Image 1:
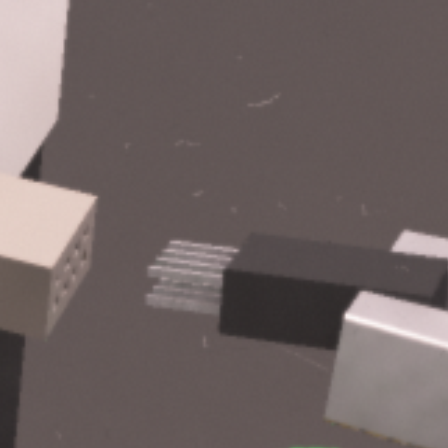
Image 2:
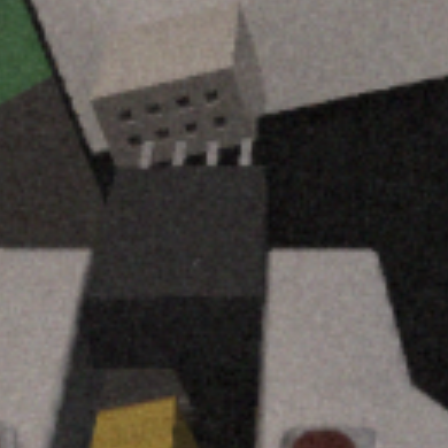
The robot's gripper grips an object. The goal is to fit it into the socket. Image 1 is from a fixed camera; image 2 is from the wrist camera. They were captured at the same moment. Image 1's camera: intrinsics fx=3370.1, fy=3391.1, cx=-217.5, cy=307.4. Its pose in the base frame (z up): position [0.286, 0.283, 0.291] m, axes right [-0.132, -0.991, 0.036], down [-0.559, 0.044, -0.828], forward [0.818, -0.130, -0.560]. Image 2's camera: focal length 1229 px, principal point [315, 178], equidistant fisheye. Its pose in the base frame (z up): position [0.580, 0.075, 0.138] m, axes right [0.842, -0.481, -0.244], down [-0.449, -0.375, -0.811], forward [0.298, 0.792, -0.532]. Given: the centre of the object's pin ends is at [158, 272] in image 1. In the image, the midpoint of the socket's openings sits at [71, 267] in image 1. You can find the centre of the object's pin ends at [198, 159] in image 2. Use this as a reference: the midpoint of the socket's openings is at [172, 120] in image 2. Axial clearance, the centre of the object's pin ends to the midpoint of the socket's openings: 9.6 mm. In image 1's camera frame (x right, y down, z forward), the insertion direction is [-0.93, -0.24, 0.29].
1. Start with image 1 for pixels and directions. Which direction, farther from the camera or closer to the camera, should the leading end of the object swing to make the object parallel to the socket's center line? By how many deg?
Closer, 1 degree

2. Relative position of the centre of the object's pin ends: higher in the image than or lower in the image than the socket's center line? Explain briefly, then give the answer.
Leading end at [158, 272], socket at [71, 267]
Gap along the axis ≈ 9.6 mm
Pushed straight in, it lands at [81, 253]
Its miss has a component of 16.7 px up in the image
Scale that way ≈ 8.46 px/mm
Offset = 16.7 / 8.46 = 2.0 mm
=> Higher

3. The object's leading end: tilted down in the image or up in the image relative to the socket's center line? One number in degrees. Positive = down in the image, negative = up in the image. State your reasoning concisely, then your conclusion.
Leading end at [158, 272]
20 mm back along its center line: [325, 295]
If it were straight, that would be at [322, 312]
The difference has a component of 18.0 px up in the image
At about 8.62 px/mm, that's 18.0 / 8.62 = 2.1 mm
Its back end leans asin(2.1 / 20) = 6° that way, so its leading end points down in the image
=> 6

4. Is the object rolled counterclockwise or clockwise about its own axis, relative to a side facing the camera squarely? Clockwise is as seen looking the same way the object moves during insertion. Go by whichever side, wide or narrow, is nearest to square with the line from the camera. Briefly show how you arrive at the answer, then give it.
Across its leading end, its midline runs from [157, 290] to [159, 253]
Square to the camera, that would run from [155, 291] to [161, 253]
So it's rolled about 18° counterclockwise
=> Counterclockwise

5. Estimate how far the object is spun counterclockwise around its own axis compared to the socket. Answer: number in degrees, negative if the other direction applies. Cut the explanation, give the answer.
-14

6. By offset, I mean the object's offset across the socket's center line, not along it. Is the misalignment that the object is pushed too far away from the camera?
Yes

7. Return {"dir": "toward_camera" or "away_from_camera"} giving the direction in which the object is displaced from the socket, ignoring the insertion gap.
{"dir": "away_from_camera"}
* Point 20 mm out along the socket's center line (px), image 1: [234, 308]
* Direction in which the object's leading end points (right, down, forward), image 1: [-0.94, -0.14, 0.31]
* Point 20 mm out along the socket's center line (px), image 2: [153, 220]
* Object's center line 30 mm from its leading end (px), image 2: [177, 313]
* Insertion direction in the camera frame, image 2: [0.00, -0.55, 0.84]
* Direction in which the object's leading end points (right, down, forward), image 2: [-0.02, -0.46, 0.89]
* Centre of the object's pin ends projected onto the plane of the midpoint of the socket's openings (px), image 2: [205, 114]

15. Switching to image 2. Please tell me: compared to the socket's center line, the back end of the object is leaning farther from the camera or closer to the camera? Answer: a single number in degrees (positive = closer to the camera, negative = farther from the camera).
6
